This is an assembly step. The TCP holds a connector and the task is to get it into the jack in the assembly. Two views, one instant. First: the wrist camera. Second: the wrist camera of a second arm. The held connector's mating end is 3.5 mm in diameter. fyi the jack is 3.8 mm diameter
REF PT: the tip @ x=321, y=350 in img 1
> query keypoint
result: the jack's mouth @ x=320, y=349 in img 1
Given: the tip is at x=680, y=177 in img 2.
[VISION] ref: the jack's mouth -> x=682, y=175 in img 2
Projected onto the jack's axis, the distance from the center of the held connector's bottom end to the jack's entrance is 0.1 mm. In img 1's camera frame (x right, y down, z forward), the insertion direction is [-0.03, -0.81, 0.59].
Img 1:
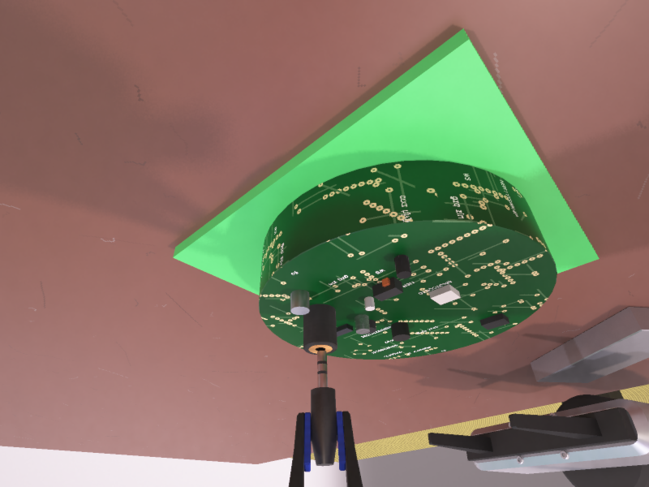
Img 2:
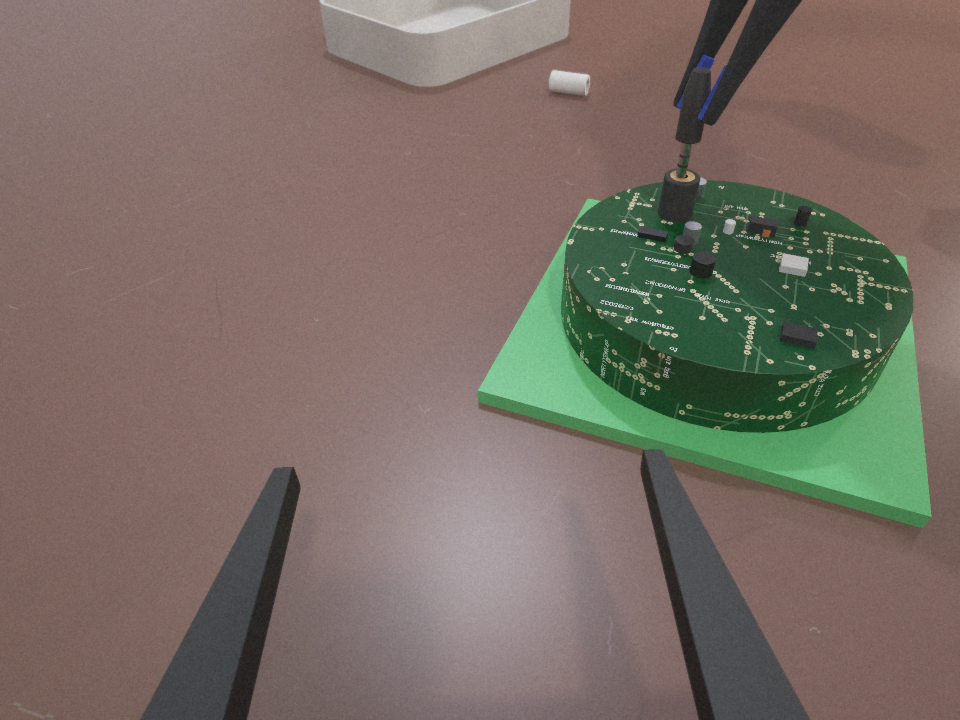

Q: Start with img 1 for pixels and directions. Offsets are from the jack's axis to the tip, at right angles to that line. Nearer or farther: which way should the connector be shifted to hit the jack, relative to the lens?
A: Nearer
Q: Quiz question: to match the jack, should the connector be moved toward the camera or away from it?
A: Toward it
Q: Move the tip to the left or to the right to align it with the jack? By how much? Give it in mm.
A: 0.5 mm left
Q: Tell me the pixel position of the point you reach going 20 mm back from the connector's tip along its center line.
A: x=323, y=409
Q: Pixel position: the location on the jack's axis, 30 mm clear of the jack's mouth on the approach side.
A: x=322, y=441
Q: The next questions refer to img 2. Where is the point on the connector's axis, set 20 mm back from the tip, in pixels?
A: x=691, y=121
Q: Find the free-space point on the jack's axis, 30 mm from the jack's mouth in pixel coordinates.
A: x=700, y=89
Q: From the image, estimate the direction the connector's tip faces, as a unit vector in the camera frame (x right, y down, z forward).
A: [0.01, 0.73, 0.68]
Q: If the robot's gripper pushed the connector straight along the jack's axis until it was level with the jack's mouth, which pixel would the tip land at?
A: x=680, y=177
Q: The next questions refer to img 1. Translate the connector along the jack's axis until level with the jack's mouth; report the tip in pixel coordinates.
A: x=321, y=350
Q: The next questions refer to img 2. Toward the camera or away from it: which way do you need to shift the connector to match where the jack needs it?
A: Away
